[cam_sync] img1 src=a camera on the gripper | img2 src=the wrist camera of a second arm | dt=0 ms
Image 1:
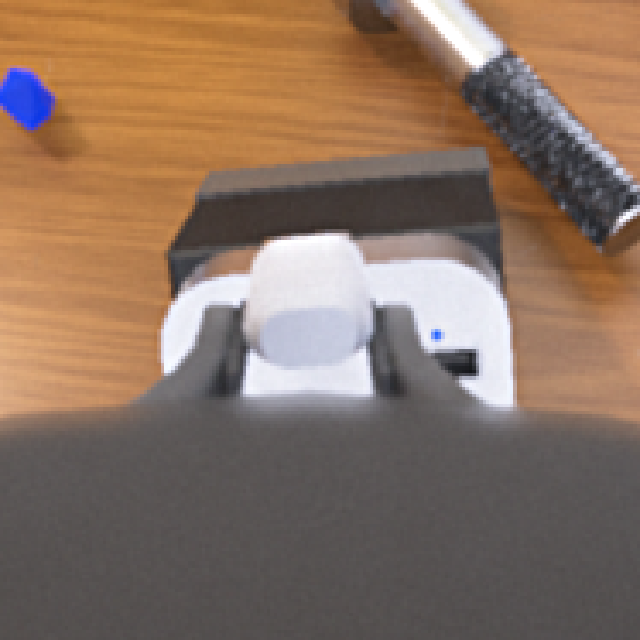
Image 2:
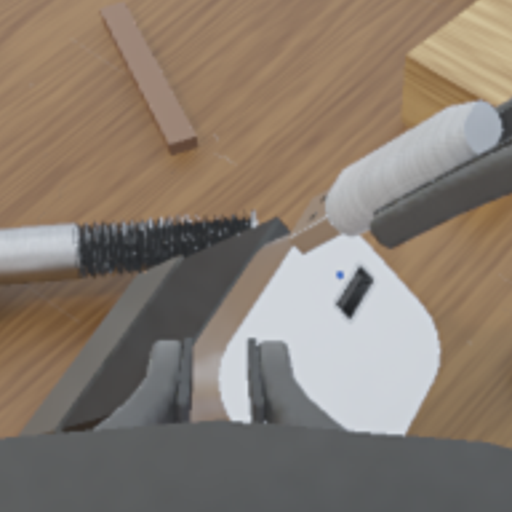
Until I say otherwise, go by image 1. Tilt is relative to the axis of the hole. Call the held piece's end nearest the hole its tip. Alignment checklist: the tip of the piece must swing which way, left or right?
right

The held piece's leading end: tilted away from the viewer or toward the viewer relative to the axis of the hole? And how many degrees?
3° away

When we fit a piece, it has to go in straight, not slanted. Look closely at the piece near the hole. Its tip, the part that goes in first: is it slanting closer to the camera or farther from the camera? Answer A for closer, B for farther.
B

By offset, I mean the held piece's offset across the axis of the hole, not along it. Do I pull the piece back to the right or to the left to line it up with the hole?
right

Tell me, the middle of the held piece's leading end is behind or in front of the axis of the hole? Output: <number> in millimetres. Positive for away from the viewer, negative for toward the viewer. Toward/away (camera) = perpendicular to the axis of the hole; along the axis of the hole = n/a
-24.0

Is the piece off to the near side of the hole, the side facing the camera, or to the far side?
near

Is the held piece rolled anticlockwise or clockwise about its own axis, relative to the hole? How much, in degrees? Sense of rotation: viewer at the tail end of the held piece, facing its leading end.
0°

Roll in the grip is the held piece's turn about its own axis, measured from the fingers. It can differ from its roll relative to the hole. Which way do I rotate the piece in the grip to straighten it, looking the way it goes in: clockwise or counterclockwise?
clockwise

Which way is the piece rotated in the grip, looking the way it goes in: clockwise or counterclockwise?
counterclockwise

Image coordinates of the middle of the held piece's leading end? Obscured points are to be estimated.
(308, 251)

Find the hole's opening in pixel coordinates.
(439, 365)

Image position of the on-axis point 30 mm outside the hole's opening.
(443, 440)

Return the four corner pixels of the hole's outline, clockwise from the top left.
(399, 354), (477, 348), (479, 377), (402, 383)

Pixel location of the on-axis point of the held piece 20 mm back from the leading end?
(308, 285)

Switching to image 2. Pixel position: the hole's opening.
(355, 292)

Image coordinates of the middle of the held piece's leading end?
(307, 226)

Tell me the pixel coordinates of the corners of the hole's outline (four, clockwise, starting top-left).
(360, 264), (374, 280), (350, 320), (335, 304)

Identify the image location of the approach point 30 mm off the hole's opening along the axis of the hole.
(456, 257)

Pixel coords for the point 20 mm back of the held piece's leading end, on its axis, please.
(380, 186)

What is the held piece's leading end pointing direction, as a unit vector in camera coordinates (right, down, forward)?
[-0.57, 0.26, 0.78]

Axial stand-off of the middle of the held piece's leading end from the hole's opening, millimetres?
23.0 mm

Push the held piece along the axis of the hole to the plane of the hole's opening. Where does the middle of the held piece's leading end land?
(235, 257)

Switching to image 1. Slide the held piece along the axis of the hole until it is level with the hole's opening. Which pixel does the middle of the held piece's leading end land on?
(318, 211)

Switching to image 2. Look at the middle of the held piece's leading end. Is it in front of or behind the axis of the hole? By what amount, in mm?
27.6 mm in front

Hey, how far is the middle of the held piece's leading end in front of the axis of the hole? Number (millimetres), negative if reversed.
27.6
